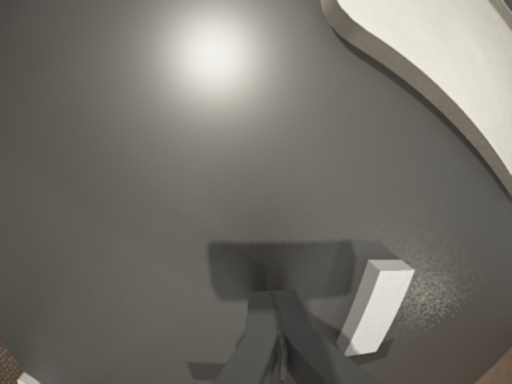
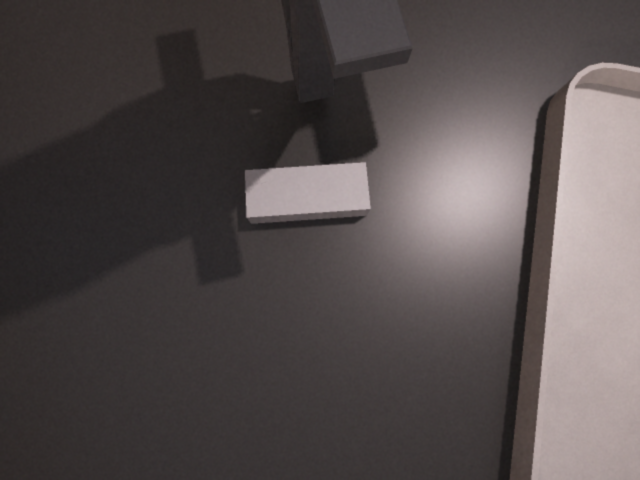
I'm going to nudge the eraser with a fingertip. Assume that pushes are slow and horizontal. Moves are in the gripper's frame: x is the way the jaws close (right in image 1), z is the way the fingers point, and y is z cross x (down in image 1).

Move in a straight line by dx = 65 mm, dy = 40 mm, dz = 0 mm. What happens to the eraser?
It slides, and turns counterclockwise by about 45° (seen from above).

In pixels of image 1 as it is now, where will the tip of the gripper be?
[374, 338]

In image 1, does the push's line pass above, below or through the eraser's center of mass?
Below it

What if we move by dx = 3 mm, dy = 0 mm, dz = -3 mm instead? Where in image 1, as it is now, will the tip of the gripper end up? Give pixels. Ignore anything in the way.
[279, 309]

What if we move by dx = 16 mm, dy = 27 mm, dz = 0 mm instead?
[301, 340]
